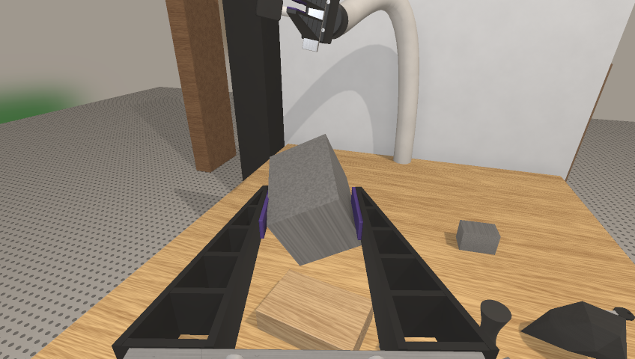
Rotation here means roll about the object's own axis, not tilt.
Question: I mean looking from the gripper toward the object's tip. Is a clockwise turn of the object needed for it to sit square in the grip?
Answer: Yes
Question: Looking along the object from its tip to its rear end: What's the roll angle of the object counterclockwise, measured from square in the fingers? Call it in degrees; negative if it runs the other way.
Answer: -24.1
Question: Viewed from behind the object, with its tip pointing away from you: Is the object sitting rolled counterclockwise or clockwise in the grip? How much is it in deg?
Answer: Counterclockwise, 24.1°
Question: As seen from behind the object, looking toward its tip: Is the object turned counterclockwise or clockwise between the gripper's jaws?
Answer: Counterclockwise
